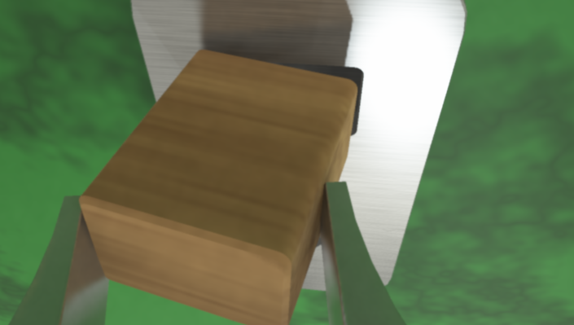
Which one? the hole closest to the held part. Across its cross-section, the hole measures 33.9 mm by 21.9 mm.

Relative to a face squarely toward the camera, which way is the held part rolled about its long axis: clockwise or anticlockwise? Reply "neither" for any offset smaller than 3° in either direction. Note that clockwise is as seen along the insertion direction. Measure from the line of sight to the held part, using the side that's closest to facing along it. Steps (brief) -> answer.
Across its leading end, its midline runs from [204, 89] to [349, 121]
Square to the camera, that would run from [206, 67] to [341, 141]
So it's rolled about 21° anticlockwise
Final answer: anticlockwise
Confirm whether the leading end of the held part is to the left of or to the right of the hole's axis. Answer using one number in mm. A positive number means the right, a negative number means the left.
-1.9
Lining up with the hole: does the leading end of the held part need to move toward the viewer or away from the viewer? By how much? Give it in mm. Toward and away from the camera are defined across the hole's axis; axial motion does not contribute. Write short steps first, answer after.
Leading end at [274, 104], hole at [283, 99]
Gap along the axis ≈ 6.4 mm
Pushed straight in, it lands at [277, 83]
Its miss has a component of 15.3 px toward the viewer
Scale that way ≈ 3.22 px/mm
Offset = 15.3 / 3.22 = 4.8 mm
Final answer: away, 4.8 mm
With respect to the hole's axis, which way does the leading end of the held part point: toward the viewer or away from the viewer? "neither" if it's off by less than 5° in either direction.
away
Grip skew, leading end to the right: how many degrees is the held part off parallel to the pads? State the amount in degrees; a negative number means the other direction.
21
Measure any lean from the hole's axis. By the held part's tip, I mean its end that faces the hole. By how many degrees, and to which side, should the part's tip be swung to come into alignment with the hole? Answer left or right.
13 degrees, left
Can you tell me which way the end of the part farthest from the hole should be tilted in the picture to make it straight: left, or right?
Right
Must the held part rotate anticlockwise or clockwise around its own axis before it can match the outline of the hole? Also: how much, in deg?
anticlockwise, 1°
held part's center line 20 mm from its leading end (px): [239, 168]
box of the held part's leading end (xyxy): [200, 49, 354, 157]
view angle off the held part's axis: 42°
